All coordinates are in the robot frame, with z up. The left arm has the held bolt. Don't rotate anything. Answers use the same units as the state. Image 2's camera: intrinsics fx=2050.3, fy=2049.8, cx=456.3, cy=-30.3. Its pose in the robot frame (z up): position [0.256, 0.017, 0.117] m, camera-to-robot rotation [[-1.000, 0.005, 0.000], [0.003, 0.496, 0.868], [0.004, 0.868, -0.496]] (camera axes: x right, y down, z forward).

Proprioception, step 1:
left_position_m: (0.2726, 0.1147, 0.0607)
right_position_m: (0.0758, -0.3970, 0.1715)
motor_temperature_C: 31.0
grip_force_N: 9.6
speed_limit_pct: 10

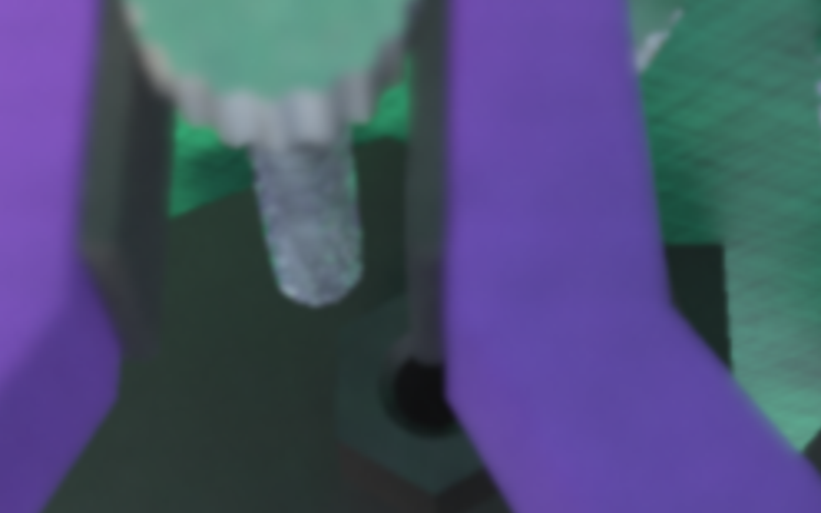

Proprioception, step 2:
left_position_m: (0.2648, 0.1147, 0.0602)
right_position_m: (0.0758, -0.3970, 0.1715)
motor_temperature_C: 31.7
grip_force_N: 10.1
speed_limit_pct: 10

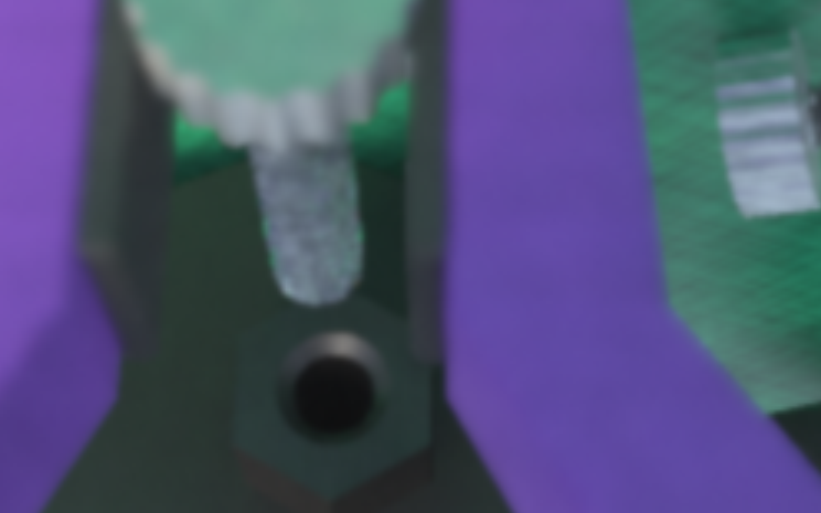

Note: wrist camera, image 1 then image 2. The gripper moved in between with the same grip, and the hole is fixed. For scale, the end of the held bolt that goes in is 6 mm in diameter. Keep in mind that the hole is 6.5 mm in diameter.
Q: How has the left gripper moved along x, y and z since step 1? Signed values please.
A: (-0.0078, 0.0000, -0.0005)
